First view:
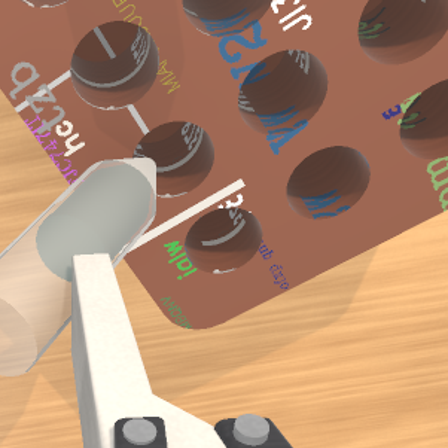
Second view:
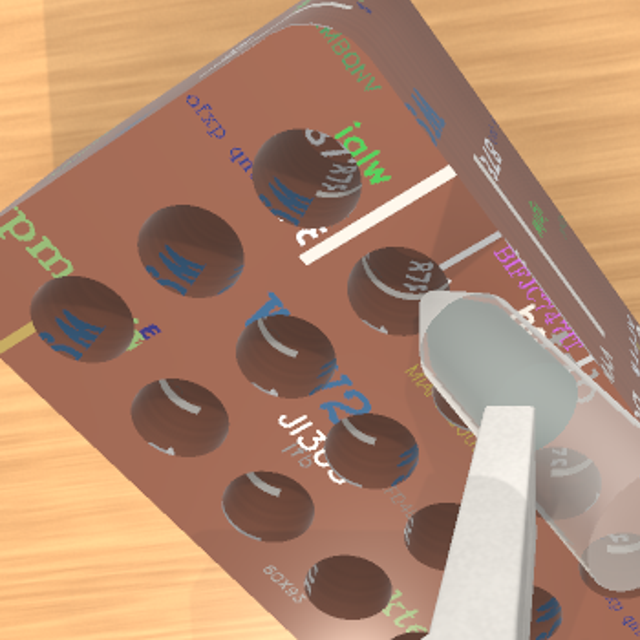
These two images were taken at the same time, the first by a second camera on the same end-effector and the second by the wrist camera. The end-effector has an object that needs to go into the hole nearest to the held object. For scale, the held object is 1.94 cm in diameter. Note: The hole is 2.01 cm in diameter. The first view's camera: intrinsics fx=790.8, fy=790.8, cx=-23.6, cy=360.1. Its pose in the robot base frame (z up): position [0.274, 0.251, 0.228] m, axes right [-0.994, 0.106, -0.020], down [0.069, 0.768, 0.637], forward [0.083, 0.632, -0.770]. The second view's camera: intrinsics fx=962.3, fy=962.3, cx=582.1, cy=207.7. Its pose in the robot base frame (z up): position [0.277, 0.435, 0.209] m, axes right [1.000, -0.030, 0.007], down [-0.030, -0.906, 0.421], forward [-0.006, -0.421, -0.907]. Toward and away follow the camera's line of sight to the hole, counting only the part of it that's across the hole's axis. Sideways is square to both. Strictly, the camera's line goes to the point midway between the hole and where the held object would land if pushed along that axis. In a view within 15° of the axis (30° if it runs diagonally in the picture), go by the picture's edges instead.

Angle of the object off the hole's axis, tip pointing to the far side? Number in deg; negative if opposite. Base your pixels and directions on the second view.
+12

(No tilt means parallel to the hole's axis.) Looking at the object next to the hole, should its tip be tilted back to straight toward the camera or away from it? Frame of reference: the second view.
Its tip should be tilted back toward the camera.

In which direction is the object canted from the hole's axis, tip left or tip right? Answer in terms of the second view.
Left

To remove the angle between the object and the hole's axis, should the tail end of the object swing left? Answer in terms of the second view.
Yes

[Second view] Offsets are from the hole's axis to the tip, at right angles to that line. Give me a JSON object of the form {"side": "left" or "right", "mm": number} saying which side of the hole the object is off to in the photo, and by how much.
{"side": "right", "mm": 7}

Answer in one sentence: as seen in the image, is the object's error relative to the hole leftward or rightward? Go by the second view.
Its error is rightward.
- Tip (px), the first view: (146, 166)
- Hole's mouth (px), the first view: (172, 160)
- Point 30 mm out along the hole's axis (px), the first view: (196, 221)
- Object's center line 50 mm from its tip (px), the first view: (49, 272)
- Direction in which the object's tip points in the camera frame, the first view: [0.53, -0.58, 0.62]
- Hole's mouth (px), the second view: (398, 292)
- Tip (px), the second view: (431, 301)
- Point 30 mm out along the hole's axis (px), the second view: (369, 382)
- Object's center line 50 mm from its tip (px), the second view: (563, 439)
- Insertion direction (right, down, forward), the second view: [-0.01, -0.42, 0.91]
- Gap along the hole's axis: 3 mm
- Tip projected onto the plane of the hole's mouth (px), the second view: (433, 293)
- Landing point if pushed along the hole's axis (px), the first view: (145, 160)
